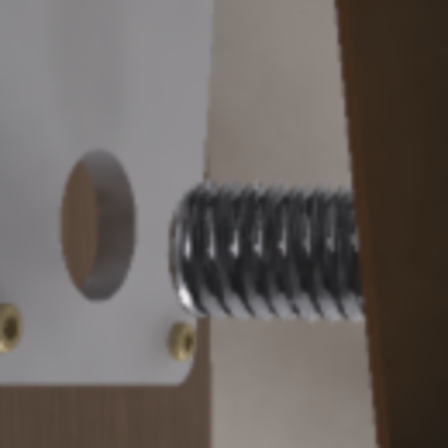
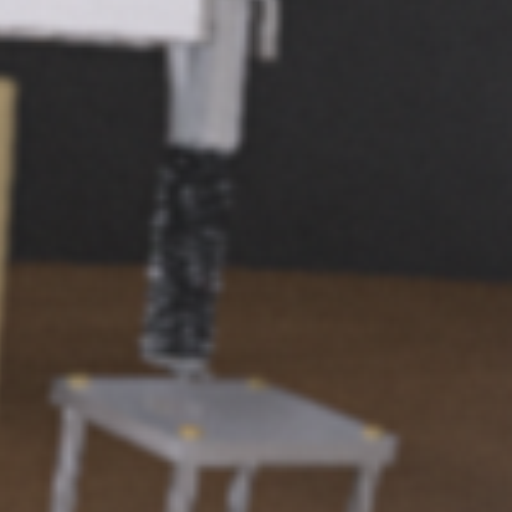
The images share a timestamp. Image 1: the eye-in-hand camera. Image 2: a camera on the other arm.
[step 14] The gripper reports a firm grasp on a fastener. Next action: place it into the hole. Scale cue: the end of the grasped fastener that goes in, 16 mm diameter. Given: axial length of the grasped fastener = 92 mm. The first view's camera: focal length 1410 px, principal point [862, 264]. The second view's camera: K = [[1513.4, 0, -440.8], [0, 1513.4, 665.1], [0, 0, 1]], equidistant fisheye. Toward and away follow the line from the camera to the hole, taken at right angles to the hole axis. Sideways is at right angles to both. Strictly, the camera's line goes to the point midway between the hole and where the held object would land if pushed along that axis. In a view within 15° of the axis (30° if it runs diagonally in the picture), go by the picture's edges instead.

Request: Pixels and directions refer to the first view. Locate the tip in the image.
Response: [197, 249]

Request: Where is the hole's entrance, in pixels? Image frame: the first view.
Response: [100, 225]

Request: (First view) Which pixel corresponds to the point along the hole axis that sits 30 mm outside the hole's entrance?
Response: [369, 230]

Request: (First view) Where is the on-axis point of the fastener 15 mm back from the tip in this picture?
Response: [331, 252]

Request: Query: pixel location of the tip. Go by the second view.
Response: [175, 359]

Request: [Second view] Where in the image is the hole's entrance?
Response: [175, 407]

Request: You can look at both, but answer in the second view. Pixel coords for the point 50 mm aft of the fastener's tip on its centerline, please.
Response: [201, 122]

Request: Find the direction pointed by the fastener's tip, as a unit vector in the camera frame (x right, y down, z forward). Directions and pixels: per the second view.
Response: [-0.02, 0.92, 0.40]

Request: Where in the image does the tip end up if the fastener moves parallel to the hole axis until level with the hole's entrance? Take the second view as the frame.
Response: [168, 408]

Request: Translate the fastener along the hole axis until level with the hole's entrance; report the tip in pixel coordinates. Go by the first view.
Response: [101, 247]

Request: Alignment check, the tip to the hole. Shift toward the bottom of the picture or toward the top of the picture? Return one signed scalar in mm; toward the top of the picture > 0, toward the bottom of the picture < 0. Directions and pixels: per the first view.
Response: +2.5

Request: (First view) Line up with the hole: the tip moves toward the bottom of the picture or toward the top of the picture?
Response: Up

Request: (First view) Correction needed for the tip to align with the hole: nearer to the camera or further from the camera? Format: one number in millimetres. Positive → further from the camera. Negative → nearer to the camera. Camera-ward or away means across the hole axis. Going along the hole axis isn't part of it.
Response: -0.2

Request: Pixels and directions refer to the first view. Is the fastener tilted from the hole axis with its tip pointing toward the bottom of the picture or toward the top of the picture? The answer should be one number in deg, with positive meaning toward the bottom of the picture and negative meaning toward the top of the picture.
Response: 0
